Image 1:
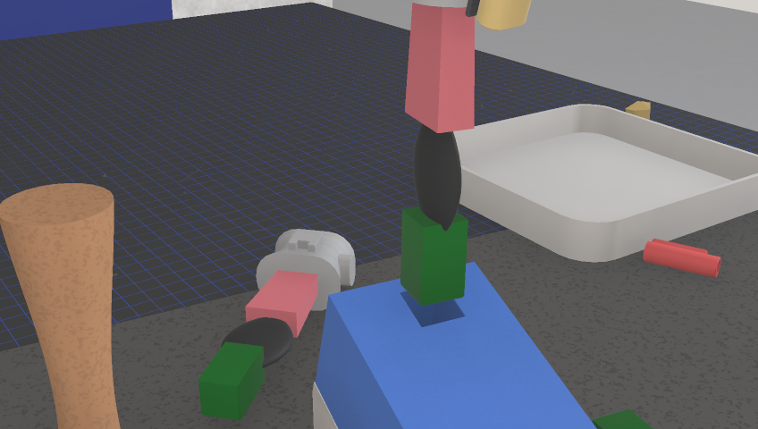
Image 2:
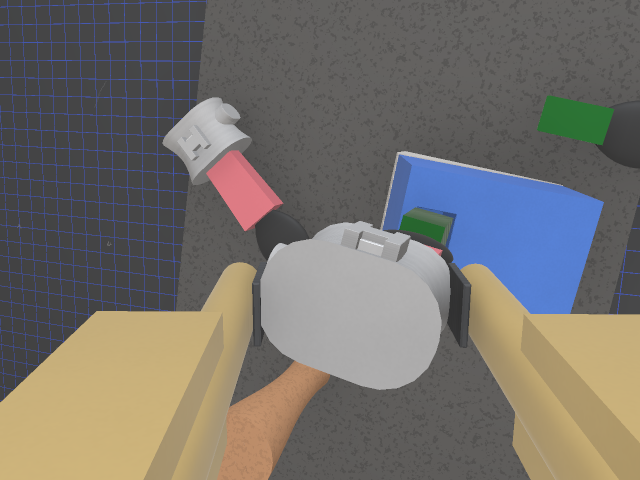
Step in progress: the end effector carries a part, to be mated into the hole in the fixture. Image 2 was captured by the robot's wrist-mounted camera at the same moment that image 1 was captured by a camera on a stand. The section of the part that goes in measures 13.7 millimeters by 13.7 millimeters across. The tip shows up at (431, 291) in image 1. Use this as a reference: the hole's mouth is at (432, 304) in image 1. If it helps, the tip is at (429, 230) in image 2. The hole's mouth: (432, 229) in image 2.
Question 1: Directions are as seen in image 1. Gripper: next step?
Tilt the part's rear end 10.5° to the right and 14.8° nearer to the camera, pivoting on its tip. Roll it 2.7° anticlockwise, as seen from its rear end. Move the part 1.0 mm to the right and 1.5 mm nearer to the camera. Then push it straight in.
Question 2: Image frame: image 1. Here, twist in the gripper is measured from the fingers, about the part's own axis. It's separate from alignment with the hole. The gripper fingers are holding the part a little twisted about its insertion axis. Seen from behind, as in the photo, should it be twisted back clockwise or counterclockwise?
Counterclockwise
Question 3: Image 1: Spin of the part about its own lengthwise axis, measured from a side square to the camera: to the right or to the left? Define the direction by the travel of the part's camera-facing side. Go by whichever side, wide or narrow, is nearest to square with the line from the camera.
Right
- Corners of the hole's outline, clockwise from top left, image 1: (399, 292), (442, 282), (465, 315), (421, 326)
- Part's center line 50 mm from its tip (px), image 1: (438, 126)
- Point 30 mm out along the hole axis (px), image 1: (452, 226)
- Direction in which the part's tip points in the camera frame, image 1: [-0.01, 0.92, 0.40]
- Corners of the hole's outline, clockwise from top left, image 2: (417, 207), (456, 214), (447, 252), (408, 245)
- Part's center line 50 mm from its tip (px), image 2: (403, 256)
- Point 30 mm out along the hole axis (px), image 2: (448, 250)
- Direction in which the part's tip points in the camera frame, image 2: [0.31, -0.16, 0.94]
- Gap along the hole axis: 3.4 mm
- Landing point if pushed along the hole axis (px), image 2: (427, 228)
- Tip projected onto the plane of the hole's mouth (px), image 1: (429, 299)
